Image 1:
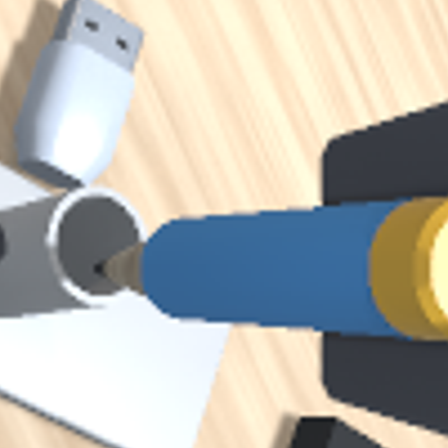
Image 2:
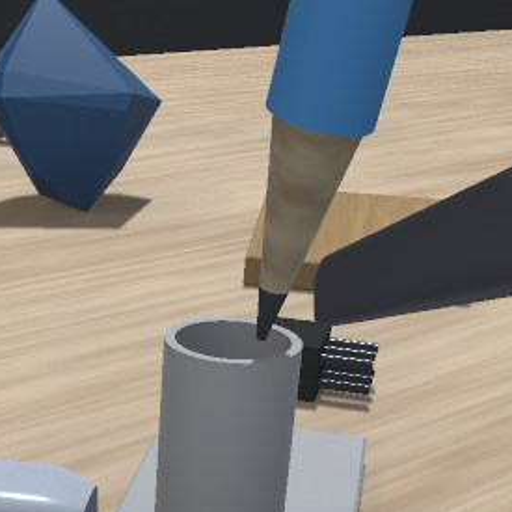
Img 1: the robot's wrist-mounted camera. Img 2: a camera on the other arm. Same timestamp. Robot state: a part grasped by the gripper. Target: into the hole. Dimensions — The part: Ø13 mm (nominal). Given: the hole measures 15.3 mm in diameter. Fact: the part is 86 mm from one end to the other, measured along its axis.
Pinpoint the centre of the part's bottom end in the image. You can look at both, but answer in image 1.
(97, 268)
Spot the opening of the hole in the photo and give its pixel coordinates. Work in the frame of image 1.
(99, 245)
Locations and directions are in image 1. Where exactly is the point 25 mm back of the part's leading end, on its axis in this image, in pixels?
(171, 268)
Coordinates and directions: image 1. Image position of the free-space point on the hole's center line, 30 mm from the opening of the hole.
(225, 219)
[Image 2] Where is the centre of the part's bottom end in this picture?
(260, 338)
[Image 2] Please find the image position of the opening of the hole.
(233, 339)
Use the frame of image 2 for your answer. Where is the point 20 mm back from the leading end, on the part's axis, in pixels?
(299, 192)
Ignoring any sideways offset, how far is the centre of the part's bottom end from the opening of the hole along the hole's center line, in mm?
0 mm
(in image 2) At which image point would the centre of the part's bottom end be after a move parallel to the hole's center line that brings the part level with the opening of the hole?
(260, 340)
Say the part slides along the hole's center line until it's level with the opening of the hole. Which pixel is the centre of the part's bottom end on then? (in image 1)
(96, 268)
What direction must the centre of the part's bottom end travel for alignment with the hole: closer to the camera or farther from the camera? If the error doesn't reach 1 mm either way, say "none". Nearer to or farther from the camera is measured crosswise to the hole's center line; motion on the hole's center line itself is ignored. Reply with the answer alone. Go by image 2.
none
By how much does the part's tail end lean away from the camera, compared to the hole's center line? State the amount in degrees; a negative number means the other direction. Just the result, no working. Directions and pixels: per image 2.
-8
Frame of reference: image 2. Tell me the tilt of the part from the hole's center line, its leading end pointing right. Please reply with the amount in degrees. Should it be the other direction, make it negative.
-9
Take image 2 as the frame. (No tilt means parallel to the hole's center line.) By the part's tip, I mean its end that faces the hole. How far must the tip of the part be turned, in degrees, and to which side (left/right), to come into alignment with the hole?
9 degrees, right
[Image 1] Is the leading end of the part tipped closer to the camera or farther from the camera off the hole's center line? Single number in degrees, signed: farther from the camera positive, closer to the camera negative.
11
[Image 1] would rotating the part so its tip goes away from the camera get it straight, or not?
no
